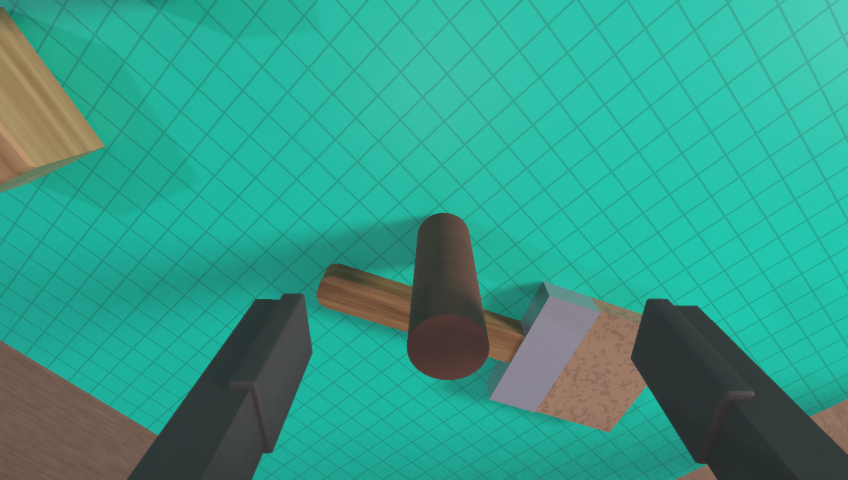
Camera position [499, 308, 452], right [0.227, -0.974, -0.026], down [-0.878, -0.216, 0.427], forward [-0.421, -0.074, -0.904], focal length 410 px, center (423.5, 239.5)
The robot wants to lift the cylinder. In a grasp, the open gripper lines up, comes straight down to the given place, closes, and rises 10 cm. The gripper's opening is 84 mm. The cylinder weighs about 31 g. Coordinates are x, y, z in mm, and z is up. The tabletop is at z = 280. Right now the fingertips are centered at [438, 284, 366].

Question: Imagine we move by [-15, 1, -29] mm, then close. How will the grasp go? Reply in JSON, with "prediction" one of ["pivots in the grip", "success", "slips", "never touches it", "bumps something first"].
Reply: {"prediction": "success"}

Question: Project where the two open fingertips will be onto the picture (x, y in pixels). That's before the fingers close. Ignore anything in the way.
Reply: [326, 306] and [576, 310]

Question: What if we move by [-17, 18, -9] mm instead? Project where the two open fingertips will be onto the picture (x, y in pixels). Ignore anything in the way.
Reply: [250, 339] and [538, 344]

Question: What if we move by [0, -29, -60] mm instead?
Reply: [423, 245] and [636, 247]
